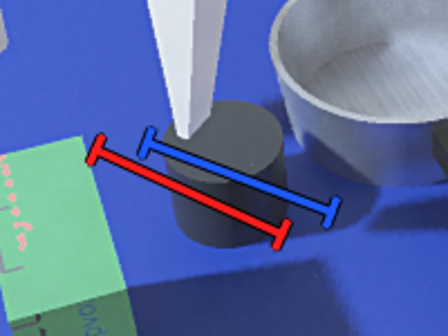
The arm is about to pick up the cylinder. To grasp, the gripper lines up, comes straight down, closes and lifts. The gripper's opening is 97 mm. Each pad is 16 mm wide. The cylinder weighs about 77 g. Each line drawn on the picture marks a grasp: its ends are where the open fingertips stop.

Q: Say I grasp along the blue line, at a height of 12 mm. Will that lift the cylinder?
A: Yes.
